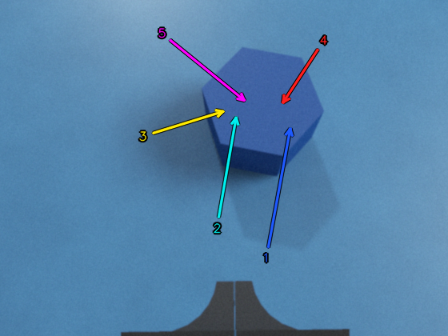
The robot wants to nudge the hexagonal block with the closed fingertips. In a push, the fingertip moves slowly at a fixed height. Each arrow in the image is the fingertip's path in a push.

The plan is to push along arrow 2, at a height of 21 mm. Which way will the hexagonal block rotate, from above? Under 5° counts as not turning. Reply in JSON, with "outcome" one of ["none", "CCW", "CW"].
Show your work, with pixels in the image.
The push goes from (218, 217) to (236, 117).
In the image, it goes mostly up.
The center of mass is at (260, 114).
The push's line passes left of the center of mass.
Pushing up, left of the center of mass, turns it clockwise.
Answer: {"outcome": "CW"}
